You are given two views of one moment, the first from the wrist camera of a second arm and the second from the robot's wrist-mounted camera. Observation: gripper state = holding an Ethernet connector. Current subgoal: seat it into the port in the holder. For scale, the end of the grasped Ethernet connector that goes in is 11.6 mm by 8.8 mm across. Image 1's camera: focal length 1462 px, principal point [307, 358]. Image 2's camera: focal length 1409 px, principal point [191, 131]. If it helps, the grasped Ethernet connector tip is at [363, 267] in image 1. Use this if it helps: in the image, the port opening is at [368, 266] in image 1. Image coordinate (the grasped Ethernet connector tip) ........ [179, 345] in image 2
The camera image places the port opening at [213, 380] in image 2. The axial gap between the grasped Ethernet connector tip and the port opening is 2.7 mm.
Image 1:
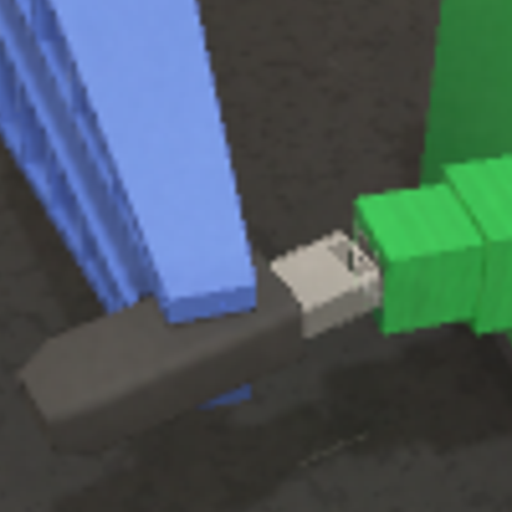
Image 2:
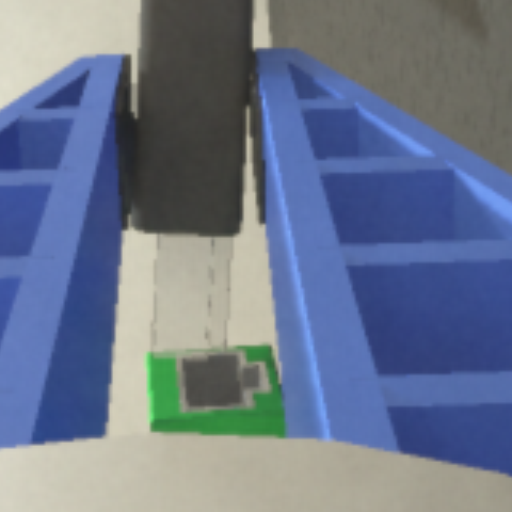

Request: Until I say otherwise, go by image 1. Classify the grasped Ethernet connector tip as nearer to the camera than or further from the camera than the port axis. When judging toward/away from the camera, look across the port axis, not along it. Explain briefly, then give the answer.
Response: Image 1: leading end at [363, 267], port at [368, 266]
Image 2: leading end at [179, 345], port at [213, 380]
Let g be the gap along the axis, d the offset away from image 1's camera, and s the offset downward in image 1
s ≈ 0.0 mm
In image 1 it looks 0.9 mm out along the axis: 0.95 g + 0.3 d = 0.9
In image 2 it looks -3.9 mm across the axis (right is positive): 0.71 d + 0.7 s = -3.9
Solving: g = 2.7 mm, d = -5.5 mm
=> Nearer
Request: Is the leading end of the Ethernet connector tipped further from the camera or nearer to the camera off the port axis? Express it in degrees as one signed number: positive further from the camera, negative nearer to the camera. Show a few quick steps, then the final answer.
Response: If it were straight, the Ethernet connector would be seen about 73° from end-on
It's seen about 68° from end-on
Its back end leans 73 - 68 = 5° nearer to the camera, so its leading end points further from the camera
=> 5
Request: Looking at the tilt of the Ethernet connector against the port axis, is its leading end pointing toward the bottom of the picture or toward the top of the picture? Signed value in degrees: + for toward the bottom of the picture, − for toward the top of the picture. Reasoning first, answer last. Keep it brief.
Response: Leading end at [363, 267]
50 mm back along its center line: [76, 395]
If it were straight, that would be at [49, 323]
The difference has a component of 74.7 px toward the bottom of the picture
At about 6.72 px/mm, that's 74.7 / 6.72 = 11.1 mm
Its back end leans asin(11.1 / 50) = 13° that way, so its leading end points toward the top of the picture
=> -13
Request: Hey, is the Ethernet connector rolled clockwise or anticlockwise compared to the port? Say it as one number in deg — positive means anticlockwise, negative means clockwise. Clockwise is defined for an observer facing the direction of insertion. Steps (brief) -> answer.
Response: Across its leading end, its midline runs from [343, 245] to [382, 289]
Matched to the port, that would run from [343, 247] to [382, 288]
So it's rolled about 3° clockwise
=> -3
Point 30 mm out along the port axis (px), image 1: [189, 298]
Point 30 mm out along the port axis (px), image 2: [204, 143]
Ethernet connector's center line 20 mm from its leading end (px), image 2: [188, 181]
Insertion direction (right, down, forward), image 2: [0.04, 0.94, 0.35]
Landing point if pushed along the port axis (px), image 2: [180, 365]
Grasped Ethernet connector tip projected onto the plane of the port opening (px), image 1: [378, 264]
